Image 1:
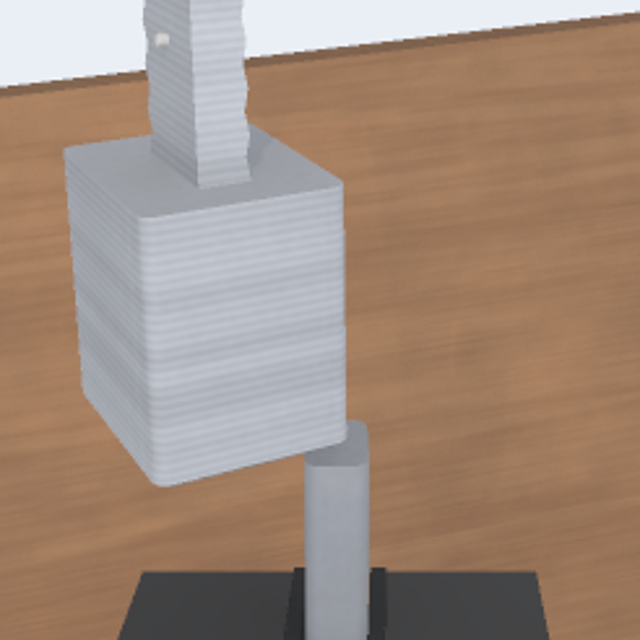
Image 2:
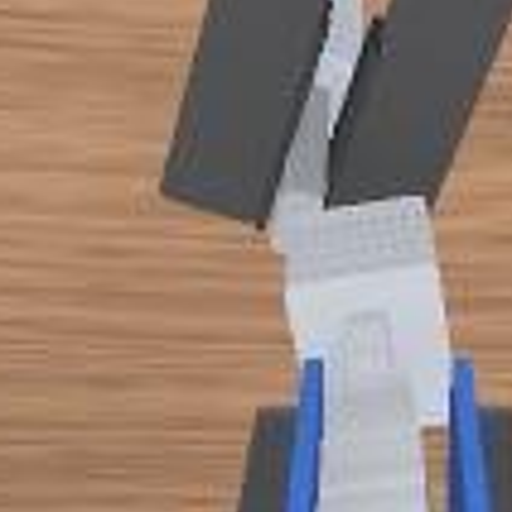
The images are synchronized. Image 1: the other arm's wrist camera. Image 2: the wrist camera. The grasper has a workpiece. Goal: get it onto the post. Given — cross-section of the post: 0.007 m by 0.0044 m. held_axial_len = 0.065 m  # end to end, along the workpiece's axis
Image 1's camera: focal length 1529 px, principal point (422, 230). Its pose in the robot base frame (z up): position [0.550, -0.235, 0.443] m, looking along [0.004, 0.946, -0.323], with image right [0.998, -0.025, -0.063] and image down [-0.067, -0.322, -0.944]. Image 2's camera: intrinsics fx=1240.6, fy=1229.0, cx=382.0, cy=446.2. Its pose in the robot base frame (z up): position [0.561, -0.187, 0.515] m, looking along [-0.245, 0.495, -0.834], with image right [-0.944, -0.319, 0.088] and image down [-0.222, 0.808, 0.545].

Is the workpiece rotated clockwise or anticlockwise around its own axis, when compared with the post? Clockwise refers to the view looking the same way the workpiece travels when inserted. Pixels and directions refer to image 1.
anticlockwise
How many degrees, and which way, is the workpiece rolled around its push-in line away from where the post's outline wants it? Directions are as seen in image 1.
25° counterclockwise.
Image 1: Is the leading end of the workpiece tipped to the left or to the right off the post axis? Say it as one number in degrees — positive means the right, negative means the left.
1
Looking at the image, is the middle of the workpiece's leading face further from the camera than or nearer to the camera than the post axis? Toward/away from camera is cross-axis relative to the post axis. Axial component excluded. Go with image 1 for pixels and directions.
further
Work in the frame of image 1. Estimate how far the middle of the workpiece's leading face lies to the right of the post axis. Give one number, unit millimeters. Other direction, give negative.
-8.6
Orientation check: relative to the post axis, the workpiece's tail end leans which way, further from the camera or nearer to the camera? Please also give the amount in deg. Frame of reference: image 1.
nearer, 1°
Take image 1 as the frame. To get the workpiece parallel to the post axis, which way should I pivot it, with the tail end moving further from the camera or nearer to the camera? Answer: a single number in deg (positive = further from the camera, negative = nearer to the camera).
1
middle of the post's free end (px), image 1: (336, 442)
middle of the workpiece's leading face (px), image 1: (211, 416)
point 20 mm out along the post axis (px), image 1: (335, 164)
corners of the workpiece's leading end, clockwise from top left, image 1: (79, 391), (256, 353), (352, 443), (157, 492)
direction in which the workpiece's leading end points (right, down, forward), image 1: [-0.01, 0.94, 0.35]
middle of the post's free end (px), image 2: (297, 224)
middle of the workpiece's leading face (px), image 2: (369, 278)
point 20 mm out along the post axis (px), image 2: (287, 307)
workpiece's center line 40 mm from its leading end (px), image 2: (381, 479)
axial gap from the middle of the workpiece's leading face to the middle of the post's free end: 0.4 mm
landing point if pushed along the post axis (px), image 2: (369, 276)
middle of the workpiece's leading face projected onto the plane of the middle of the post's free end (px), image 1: (211, 421)
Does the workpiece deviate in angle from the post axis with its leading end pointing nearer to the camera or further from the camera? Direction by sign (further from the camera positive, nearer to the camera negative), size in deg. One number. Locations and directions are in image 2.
1
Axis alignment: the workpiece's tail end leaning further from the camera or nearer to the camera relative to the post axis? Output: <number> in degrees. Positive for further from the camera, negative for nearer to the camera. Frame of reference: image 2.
-1
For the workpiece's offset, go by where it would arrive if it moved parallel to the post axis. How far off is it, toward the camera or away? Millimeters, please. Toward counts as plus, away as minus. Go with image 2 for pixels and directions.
-5.4 mm
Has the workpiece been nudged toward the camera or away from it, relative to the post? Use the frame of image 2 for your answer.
Away from it
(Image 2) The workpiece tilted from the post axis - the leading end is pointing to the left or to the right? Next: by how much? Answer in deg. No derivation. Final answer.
left, 1°
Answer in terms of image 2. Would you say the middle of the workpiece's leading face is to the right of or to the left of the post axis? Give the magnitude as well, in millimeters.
right, 7.7 mm
